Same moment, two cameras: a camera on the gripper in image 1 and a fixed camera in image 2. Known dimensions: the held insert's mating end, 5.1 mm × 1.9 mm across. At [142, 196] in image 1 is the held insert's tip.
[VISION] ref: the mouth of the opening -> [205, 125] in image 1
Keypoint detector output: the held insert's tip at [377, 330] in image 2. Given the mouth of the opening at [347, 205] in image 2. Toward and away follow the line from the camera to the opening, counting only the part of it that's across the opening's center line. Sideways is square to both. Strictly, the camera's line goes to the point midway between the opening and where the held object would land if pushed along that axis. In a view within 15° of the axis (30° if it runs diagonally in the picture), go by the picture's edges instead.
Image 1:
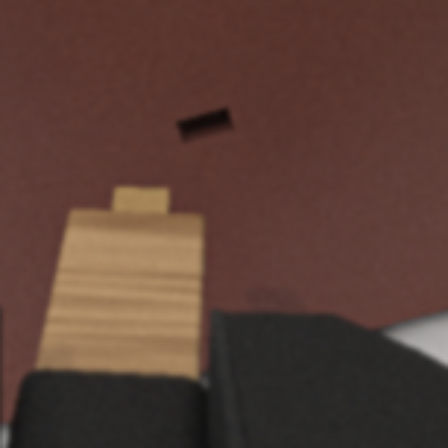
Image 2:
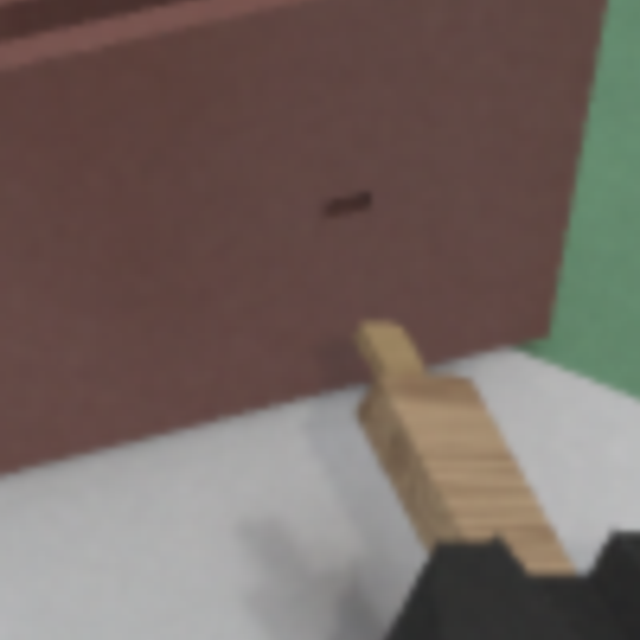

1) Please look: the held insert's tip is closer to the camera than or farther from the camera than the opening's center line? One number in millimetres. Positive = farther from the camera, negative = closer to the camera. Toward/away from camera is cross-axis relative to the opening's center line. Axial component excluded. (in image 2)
-3.3

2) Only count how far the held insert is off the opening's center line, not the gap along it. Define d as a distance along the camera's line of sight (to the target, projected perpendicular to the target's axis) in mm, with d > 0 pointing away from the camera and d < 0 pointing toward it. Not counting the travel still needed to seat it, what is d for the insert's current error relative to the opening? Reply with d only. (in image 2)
-3.3

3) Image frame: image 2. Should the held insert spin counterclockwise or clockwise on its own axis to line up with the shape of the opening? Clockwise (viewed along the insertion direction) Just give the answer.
Counterclockwise

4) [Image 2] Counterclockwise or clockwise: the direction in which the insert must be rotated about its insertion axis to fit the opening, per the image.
counterclockwise

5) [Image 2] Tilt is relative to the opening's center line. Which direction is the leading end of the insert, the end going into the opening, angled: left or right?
right

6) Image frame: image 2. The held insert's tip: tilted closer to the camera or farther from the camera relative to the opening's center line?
Closer

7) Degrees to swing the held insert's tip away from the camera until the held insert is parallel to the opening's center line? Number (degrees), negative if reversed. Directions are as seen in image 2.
5

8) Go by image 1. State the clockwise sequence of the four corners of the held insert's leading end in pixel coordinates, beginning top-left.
[115, 186], [169, 189], [168, 206], [115, 204]

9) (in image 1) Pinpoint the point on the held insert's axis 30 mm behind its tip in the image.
[120, 374]

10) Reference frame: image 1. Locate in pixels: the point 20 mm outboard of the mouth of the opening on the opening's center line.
[201, 188]

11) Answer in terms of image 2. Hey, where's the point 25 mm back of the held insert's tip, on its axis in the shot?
[474, 512]

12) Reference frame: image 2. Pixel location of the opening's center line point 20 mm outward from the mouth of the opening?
[430, 327]

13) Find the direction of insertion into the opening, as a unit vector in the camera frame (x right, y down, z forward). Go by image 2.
[-0.37, -0.59, 0.72]

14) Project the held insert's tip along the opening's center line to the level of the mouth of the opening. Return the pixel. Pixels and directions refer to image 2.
[298, 214]

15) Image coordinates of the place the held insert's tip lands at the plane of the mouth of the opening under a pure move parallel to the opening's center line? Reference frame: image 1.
[152, 136]

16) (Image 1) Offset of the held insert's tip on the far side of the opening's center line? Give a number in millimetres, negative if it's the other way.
1.8

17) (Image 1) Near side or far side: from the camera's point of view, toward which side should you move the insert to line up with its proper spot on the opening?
Near side
